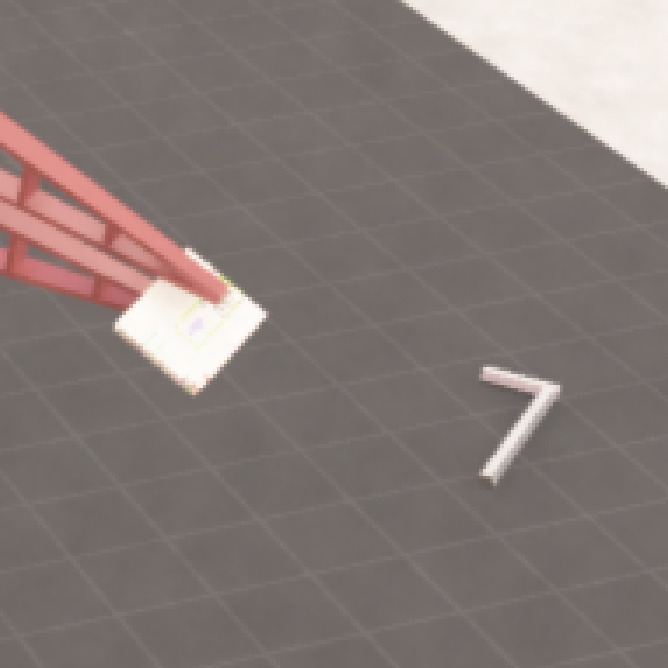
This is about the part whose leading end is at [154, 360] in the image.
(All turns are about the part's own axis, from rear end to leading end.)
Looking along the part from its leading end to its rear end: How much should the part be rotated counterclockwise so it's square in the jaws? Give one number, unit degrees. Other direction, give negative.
17.2

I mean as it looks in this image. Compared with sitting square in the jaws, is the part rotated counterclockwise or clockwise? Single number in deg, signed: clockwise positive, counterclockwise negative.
17.2

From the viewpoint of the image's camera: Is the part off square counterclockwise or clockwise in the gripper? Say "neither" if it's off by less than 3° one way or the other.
Clockwise
